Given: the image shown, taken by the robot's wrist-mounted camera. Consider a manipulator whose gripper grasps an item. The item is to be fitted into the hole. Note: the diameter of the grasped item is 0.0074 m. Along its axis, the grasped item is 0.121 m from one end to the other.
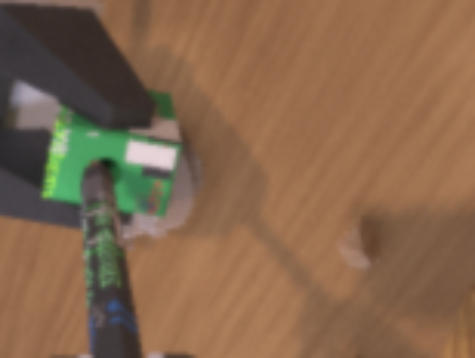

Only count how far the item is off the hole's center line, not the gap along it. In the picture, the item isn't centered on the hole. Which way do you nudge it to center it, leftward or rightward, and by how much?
Rightward, 2.9 mm
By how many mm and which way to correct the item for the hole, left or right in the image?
2.9 mm right
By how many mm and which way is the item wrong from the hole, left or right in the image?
2.9 mm left
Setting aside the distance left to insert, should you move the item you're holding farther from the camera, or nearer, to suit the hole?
Farther
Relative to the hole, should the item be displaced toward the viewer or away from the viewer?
Away from the viewer
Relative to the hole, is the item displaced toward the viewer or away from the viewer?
Toward the viewer
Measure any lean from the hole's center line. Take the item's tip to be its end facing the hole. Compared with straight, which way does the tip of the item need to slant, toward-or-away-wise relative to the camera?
Toward the camera
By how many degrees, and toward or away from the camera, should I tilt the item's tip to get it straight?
2 degrees, toward the camera.
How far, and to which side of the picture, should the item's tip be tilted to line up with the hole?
3° to the right
